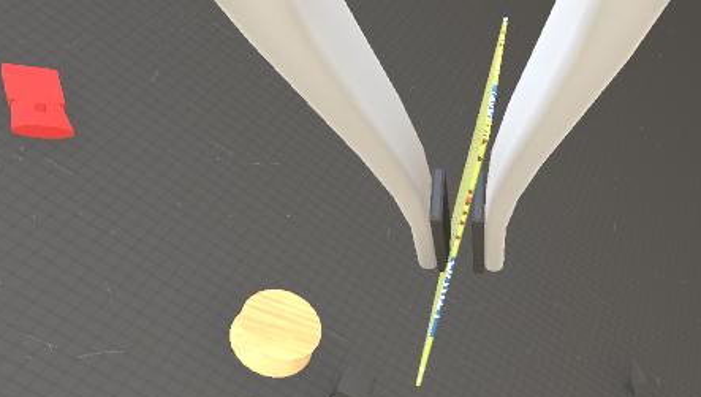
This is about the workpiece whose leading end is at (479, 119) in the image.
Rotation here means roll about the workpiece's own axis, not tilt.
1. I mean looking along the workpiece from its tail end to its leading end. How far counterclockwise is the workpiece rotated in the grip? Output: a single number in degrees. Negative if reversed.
-14
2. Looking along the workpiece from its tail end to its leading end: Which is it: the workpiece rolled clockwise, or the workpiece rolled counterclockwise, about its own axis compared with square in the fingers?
Clockwise
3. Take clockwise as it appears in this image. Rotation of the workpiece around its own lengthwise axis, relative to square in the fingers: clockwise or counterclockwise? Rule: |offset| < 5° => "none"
Clockwise
